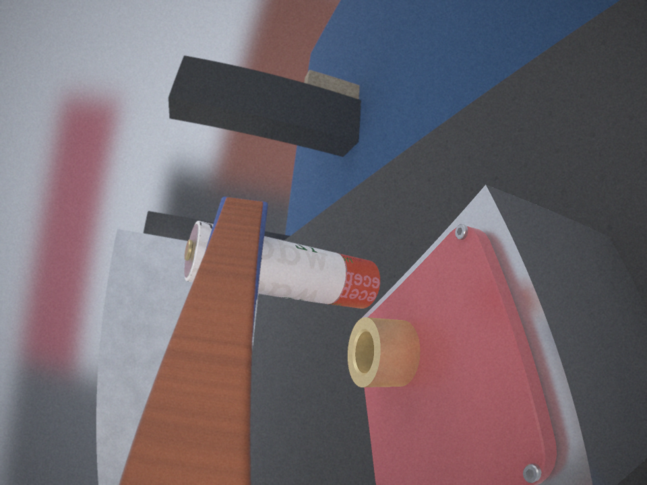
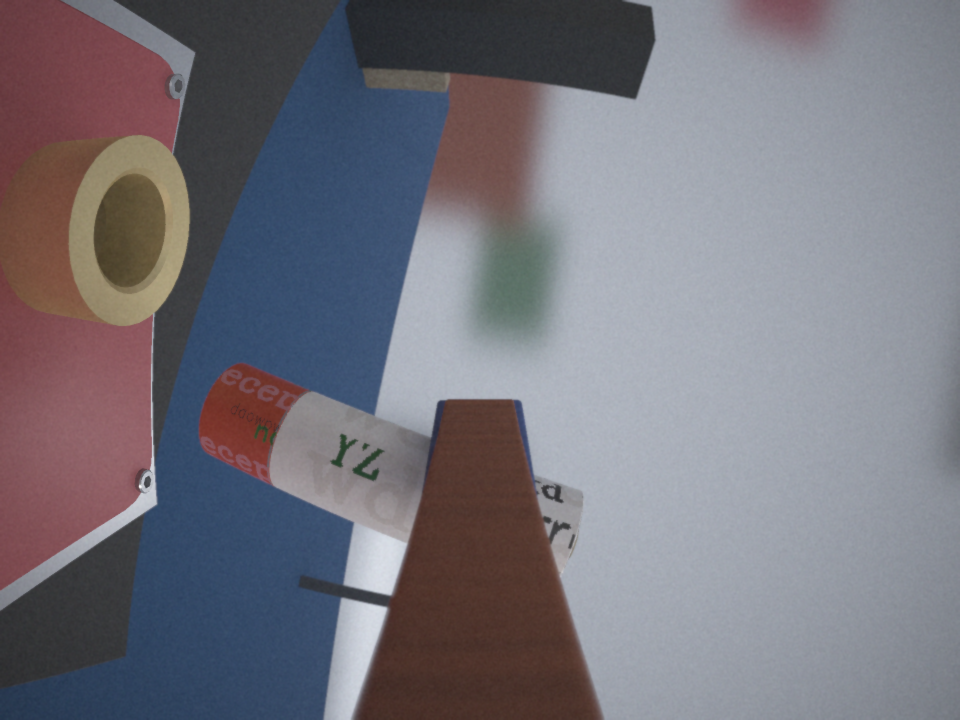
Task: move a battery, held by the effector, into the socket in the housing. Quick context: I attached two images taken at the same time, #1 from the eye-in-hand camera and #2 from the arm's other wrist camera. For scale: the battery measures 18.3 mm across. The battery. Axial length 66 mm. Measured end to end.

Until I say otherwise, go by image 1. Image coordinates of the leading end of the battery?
(365, 284)

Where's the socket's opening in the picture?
(362, 352)

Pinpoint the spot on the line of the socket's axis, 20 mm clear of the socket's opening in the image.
(319, 349)

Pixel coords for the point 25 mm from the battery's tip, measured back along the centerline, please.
(307, 273)

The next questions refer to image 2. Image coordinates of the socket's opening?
(136, 230)

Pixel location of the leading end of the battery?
(227, 408)

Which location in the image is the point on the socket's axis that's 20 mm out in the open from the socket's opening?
(235, 237)

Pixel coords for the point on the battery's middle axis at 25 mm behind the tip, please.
(344, 460)

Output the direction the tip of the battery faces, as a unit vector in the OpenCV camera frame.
[-0.94, -0.33, 0.09]

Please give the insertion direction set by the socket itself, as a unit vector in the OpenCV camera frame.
[-0.99, -0.15, 0.04]

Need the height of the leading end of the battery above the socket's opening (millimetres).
12.2

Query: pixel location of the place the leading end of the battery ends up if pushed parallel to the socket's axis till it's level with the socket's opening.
(176, 397)

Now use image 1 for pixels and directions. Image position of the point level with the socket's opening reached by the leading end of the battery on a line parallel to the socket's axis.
(392, 288)

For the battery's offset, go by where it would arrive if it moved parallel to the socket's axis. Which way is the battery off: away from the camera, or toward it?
toward

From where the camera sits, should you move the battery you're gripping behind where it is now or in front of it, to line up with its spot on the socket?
Behind

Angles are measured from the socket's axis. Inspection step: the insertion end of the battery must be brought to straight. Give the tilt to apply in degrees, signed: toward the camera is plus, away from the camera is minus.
11°

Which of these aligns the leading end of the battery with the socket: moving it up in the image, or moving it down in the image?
Down

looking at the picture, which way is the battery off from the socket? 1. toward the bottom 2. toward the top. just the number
2
